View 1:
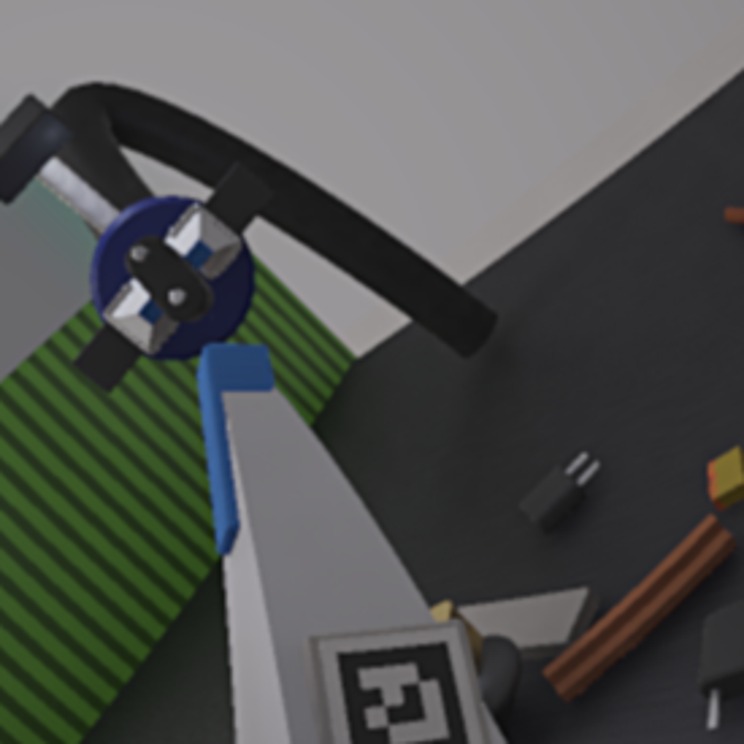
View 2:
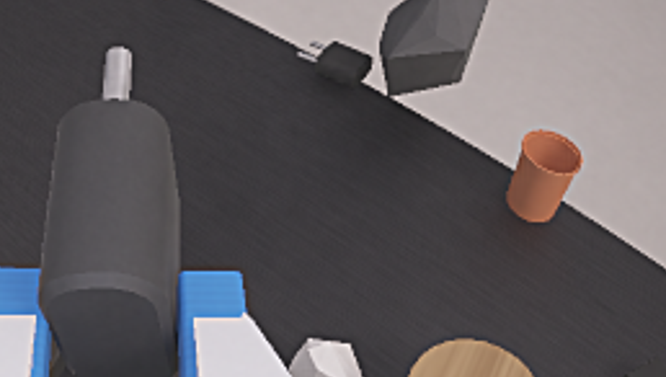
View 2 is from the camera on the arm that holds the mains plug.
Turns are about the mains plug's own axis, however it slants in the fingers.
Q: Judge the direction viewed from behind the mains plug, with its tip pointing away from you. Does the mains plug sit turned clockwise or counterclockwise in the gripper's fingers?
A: Counterclockwise
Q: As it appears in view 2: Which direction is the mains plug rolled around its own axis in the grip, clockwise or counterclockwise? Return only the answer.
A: Counterclockwise
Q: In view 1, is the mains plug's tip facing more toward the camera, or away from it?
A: Toward
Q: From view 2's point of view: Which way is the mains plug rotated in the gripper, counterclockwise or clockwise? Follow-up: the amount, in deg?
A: Counterclockwise, 9 deg
